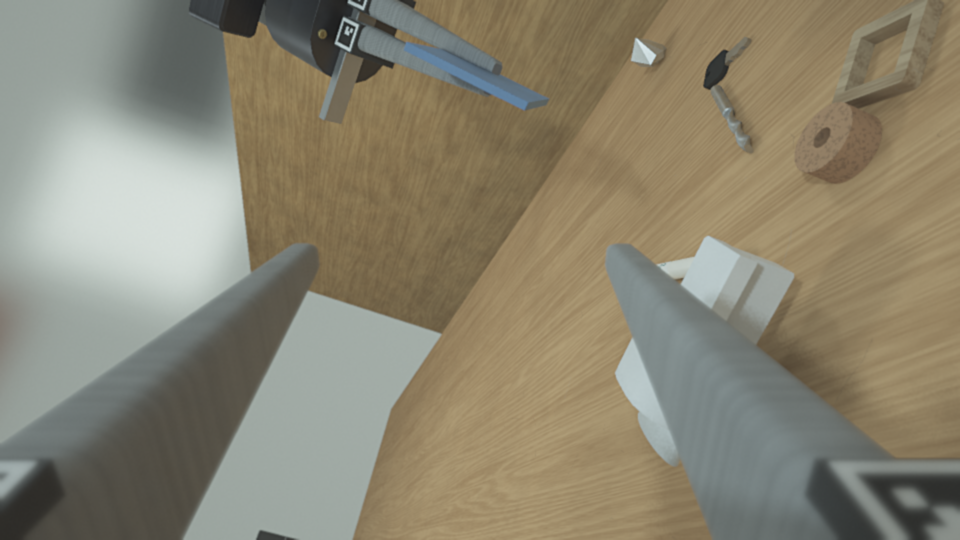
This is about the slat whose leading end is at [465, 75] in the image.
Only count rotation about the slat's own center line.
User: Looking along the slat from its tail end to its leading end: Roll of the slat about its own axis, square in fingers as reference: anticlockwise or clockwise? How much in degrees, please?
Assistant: 2° anticlockwise
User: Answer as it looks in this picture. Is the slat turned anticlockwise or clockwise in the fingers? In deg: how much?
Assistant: 2° clockwise
